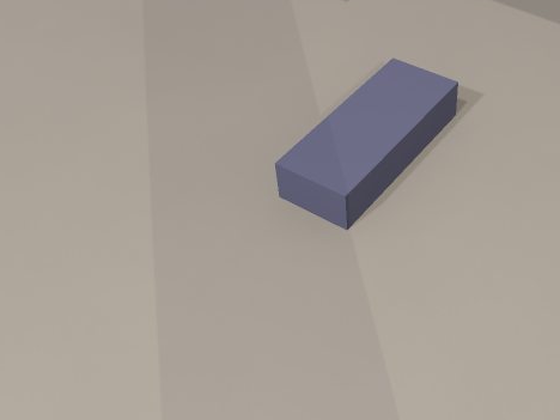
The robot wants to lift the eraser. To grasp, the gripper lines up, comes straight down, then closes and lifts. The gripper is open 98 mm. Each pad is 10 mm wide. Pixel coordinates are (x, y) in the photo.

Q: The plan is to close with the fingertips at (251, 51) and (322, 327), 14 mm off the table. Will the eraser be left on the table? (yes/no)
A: yes
